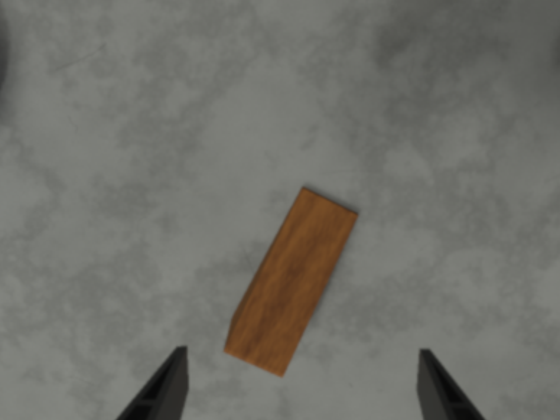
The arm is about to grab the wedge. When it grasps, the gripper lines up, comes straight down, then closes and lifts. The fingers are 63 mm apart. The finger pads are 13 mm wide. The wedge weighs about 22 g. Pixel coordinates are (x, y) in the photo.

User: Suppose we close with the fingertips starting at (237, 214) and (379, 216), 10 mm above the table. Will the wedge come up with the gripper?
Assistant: No
